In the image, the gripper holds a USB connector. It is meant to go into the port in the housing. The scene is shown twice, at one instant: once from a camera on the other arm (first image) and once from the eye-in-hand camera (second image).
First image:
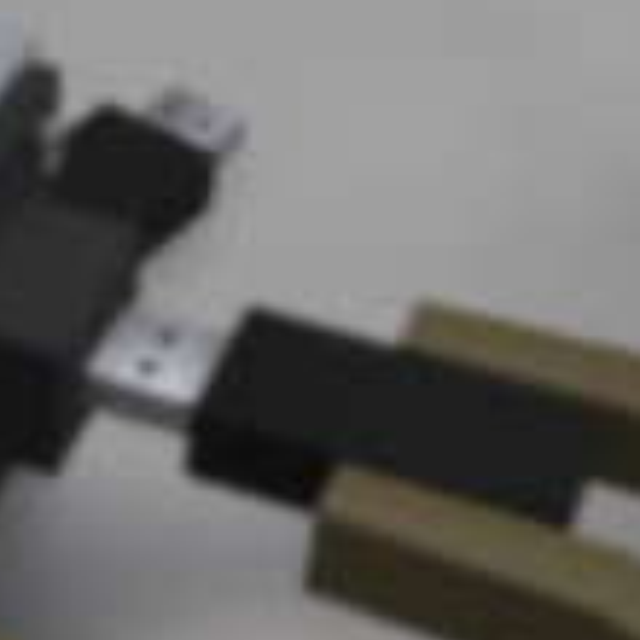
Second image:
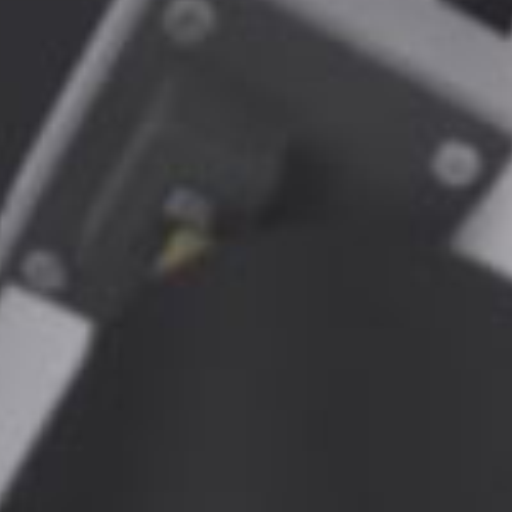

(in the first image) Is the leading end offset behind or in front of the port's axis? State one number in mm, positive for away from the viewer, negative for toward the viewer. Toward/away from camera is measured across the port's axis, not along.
0
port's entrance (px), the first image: (100, 353)
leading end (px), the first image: (102, 354)
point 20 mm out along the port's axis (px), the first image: (288, 409)
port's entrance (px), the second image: (172, 227)
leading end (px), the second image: (173, 228)
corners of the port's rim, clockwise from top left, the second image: (177, 176), (218, 197), (168, 275), (129, 256)
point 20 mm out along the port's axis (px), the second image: (149, 327)
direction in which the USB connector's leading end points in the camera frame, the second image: [0.00, -0.58, 0.82]
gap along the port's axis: 0 mm
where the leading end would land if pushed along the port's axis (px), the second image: (173, 227)
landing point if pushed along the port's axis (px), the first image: (100, 354)
